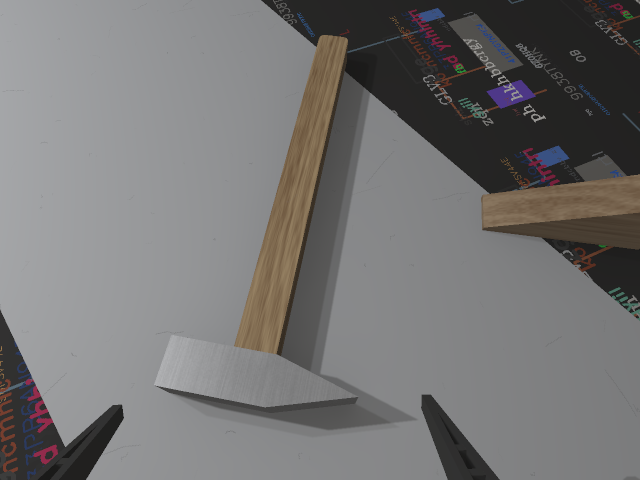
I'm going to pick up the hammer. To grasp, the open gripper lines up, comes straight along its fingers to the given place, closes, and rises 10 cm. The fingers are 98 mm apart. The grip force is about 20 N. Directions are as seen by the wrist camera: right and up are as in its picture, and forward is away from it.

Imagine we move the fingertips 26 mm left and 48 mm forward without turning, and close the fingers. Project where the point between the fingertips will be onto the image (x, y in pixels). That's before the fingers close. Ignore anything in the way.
(226, 363)

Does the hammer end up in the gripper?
No
